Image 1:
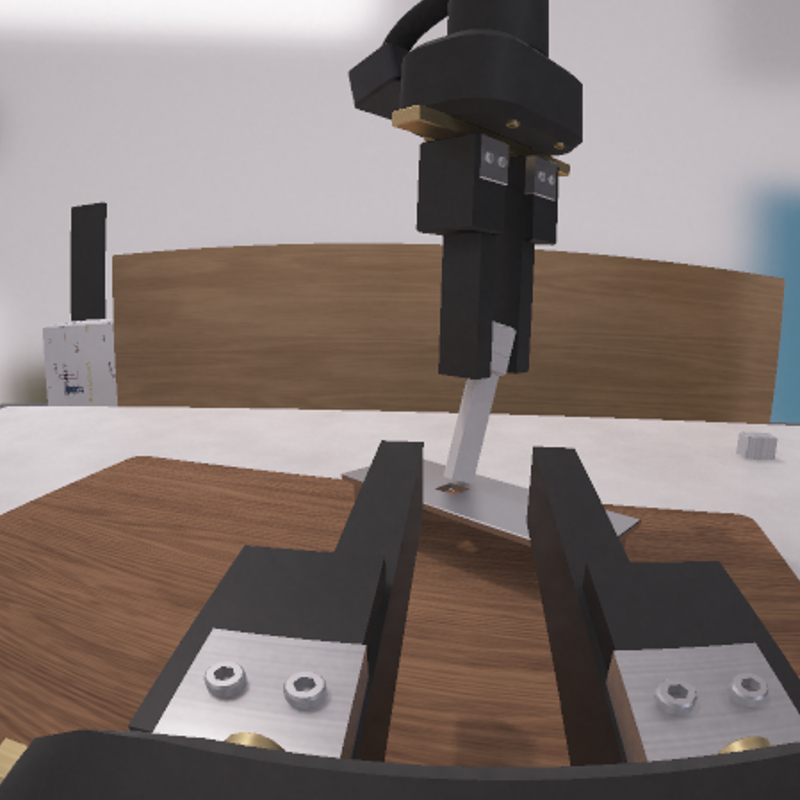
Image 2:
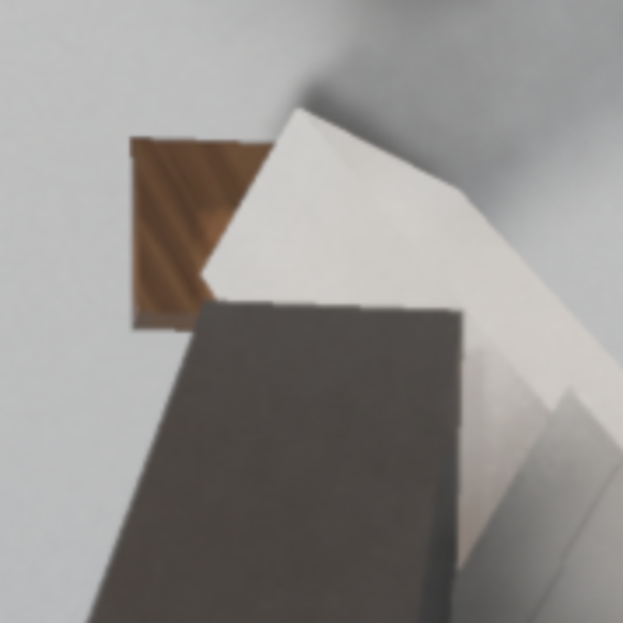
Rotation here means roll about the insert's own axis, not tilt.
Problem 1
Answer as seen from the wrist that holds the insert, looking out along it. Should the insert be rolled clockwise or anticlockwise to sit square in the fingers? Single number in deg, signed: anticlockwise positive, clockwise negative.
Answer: 30
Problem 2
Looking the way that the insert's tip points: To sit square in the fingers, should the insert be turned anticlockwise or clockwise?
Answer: anticlockwise
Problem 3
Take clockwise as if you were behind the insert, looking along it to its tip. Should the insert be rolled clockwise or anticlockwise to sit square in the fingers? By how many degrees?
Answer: anticlockwise, 30°
